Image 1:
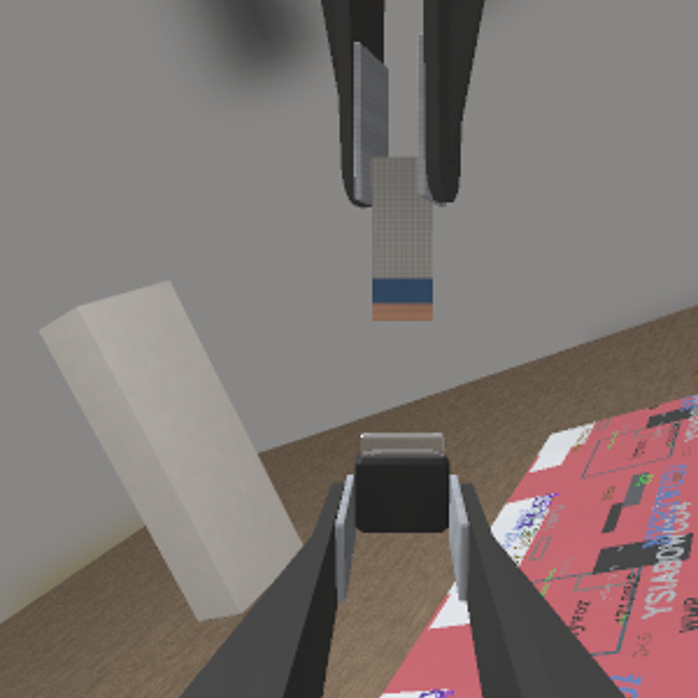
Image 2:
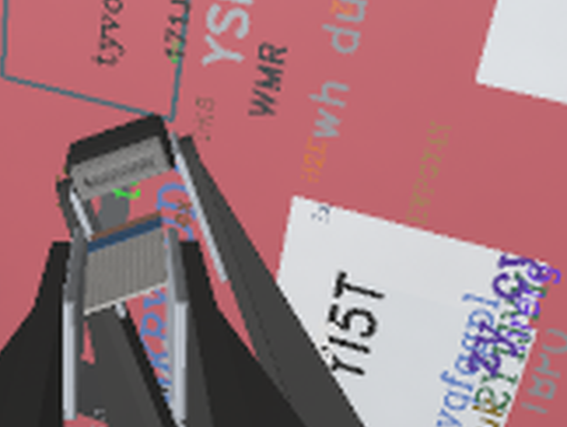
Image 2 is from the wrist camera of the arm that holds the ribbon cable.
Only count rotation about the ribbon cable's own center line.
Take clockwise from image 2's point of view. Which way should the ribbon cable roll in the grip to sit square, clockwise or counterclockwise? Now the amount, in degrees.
Clockwise, 20°
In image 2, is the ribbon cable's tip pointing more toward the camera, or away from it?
Away
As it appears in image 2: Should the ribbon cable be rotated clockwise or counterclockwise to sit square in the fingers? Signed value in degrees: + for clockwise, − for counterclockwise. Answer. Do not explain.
20
